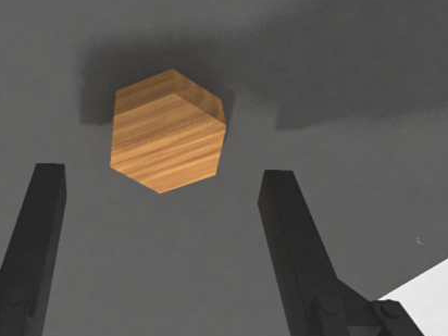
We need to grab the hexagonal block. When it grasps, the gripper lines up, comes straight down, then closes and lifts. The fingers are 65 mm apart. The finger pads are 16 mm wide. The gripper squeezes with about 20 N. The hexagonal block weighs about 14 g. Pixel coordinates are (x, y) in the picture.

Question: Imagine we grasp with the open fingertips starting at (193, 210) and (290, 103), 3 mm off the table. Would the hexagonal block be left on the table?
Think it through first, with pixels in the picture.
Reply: Way in: clear.
Between the pads: nothing. They close 4 mm to the side of it.
Answer: Yes
